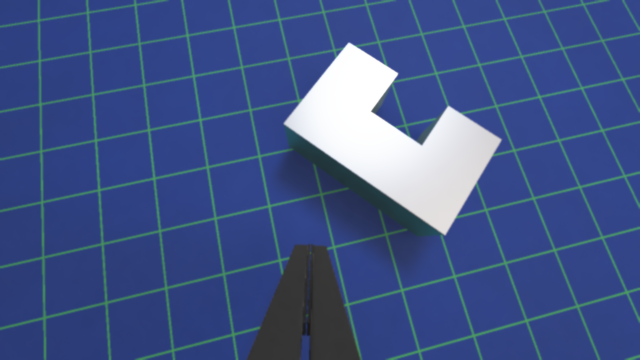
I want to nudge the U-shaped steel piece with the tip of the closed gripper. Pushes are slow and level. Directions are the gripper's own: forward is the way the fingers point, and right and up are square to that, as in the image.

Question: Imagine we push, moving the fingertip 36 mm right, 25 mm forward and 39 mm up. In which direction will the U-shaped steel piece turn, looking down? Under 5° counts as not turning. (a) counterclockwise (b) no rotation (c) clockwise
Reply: a

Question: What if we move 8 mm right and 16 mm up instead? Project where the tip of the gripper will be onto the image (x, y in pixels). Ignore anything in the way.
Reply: [334, 213]

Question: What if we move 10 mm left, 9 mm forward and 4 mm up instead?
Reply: [288, 228]
